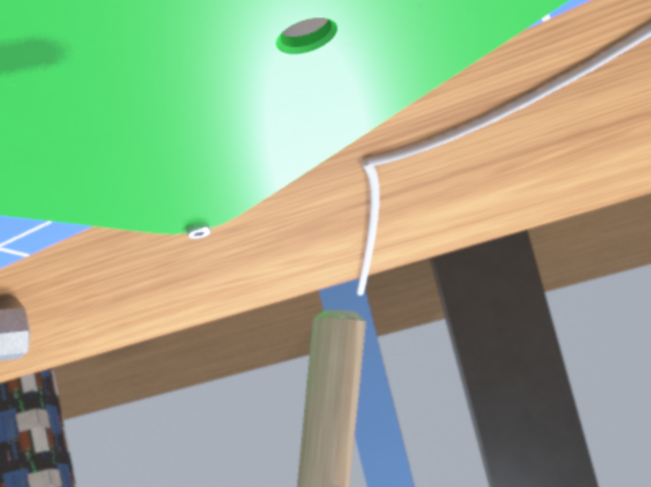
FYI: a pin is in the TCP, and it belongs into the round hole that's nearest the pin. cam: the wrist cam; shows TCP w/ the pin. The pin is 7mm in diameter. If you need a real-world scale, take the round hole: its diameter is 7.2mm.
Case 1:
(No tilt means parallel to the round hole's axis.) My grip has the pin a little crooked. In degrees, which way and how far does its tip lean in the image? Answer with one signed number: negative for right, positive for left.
-15.0°
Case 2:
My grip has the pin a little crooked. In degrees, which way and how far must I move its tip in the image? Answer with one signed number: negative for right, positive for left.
15.0°
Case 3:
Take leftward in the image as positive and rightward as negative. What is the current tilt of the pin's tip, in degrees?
-15.0°
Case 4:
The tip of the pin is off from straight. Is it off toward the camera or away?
toward
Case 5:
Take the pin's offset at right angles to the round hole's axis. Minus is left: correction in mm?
2.0 mm
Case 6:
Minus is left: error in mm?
-2.0 mm
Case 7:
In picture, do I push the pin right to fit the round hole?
Yes
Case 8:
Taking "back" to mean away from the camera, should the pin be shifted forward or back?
forward
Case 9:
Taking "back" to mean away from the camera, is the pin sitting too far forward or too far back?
too far back
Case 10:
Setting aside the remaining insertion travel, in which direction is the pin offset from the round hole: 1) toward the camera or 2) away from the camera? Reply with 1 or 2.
2
